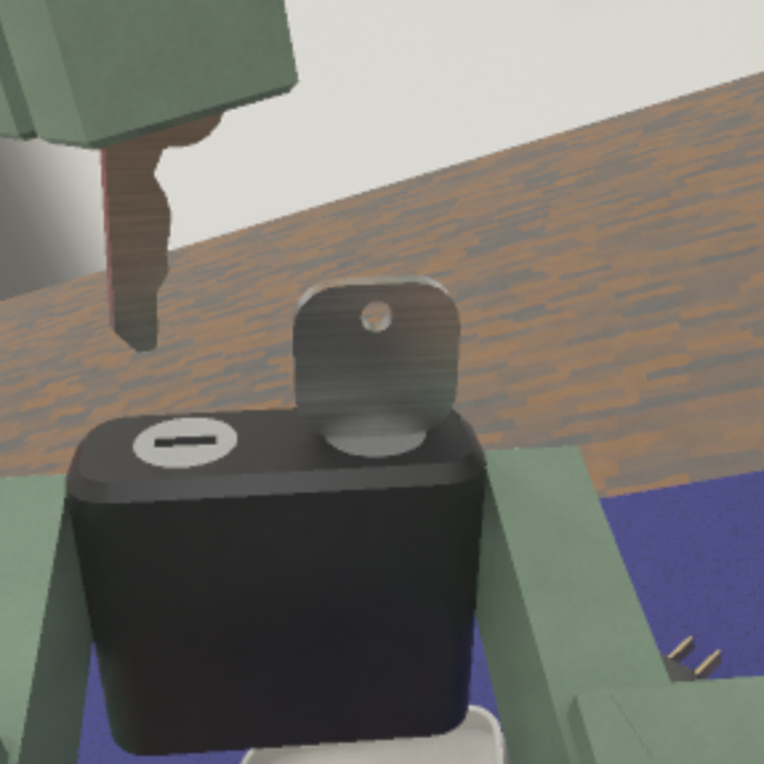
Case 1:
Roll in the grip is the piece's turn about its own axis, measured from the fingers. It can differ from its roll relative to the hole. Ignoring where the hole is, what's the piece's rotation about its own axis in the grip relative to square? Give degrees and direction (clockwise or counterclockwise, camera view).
7.3° clockwise
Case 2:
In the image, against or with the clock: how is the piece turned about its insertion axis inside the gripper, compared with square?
with the clock
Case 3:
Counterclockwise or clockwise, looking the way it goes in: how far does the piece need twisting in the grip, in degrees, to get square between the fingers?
counterclockwise, 7.3 degrees
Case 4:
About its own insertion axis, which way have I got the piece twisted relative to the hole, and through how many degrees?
Counterclockwise, through 24.2 degrees.
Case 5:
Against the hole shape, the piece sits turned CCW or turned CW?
CCW
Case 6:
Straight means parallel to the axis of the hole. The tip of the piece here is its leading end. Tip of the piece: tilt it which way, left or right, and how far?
4.5° to the right
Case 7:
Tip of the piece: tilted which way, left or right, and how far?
4.5° to the left
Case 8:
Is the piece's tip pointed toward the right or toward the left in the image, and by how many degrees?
Toward the left, 4.5°
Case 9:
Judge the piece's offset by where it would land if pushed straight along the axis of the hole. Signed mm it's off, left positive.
4.0 mm
